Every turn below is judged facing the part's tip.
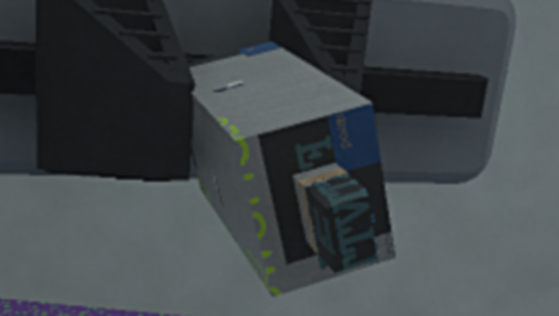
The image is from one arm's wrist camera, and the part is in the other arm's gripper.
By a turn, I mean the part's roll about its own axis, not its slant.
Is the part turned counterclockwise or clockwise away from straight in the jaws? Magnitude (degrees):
Counterclockwise, 18 degrees

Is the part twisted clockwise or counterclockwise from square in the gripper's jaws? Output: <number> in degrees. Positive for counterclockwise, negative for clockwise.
18
